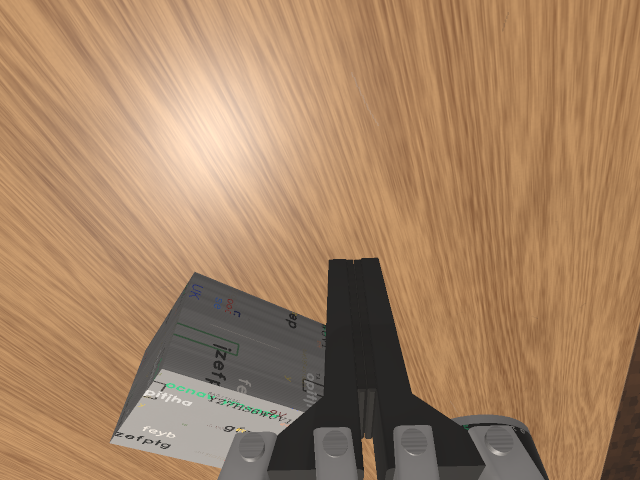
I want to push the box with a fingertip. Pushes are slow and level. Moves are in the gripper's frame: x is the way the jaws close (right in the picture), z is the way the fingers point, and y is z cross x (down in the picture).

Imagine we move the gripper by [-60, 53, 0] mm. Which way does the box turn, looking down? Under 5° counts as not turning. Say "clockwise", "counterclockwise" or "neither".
counterclockwise

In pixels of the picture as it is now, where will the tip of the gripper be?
[199, 384]

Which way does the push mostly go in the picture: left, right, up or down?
left

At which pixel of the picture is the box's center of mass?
[242, 385]
